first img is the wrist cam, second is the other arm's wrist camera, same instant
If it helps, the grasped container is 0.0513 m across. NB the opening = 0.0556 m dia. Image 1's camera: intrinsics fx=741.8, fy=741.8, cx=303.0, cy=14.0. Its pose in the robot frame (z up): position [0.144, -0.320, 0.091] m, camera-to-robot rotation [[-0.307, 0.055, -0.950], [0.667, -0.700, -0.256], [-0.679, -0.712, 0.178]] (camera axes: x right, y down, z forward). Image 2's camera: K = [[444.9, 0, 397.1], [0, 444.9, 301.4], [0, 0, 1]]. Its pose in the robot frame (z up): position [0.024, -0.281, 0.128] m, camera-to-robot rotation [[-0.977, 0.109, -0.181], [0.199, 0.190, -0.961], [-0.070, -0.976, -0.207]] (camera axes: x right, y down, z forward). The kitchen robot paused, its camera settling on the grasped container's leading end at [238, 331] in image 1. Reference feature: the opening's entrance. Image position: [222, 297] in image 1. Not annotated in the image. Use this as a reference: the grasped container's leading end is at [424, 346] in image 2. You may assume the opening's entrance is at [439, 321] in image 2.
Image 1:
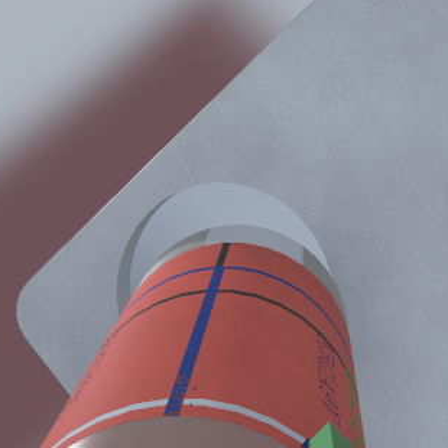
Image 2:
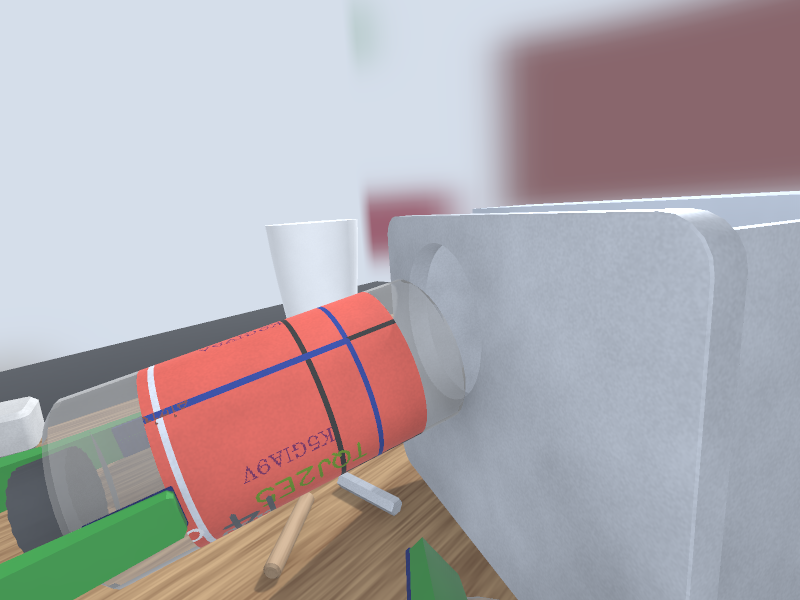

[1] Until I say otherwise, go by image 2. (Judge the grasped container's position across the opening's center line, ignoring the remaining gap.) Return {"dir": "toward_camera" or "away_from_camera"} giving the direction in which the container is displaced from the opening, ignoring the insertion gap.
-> {"dir": "away_from_camera"}

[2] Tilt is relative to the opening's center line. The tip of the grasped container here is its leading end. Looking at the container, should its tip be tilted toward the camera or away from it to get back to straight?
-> toward

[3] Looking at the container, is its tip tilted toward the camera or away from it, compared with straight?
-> away
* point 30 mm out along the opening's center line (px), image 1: [179, 341]
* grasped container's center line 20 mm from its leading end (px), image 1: [230, 372]
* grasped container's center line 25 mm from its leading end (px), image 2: [361, 374]
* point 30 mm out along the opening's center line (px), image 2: [358, 335]
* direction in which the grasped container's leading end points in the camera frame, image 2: [0.87, -0.33, 0.38]
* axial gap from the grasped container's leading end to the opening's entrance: 6.4 mm
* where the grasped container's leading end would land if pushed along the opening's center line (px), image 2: [440, 343]
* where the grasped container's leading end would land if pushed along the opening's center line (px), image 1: [245, 322]

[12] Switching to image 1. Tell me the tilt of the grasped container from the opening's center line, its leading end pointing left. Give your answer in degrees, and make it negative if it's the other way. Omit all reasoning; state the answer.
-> 10.7
